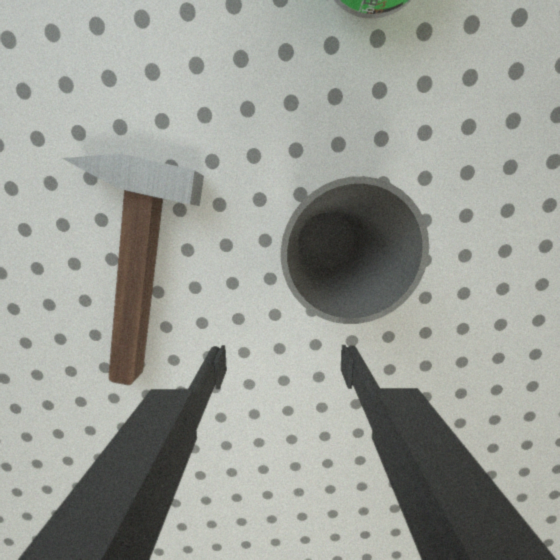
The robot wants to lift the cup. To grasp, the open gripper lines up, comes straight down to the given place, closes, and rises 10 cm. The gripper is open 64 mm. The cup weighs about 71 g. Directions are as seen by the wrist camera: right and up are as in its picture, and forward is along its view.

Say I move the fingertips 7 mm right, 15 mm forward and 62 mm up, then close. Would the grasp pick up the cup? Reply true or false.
true
